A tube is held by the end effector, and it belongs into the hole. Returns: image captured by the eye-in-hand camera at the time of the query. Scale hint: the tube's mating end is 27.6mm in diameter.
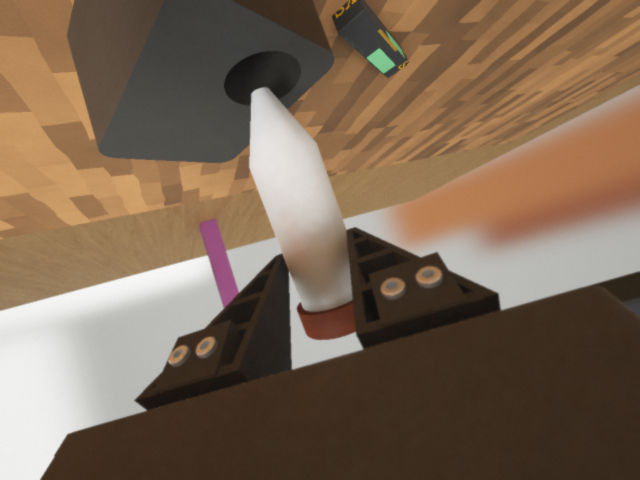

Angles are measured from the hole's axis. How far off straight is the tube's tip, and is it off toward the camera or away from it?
14°, toward the camera

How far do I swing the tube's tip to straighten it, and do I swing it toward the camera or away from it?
14°, away from the camera

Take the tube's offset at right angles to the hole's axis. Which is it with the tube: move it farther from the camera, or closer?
Move it closer to the camera, 4 mm.

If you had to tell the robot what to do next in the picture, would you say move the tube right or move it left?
I'd say move it right.

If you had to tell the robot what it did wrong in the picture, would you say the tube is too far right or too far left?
I'd say it's too far left.
